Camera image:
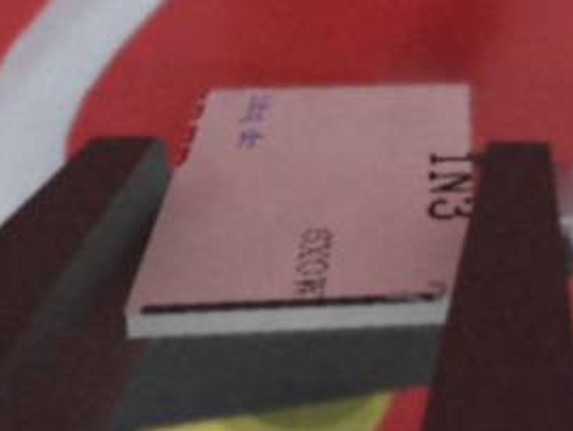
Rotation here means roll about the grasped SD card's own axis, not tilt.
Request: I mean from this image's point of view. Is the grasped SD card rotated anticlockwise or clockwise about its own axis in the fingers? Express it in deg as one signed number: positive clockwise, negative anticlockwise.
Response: 2.1
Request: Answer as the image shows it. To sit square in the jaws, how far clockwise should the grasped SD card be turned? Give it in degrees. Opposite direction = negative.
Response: -2.1
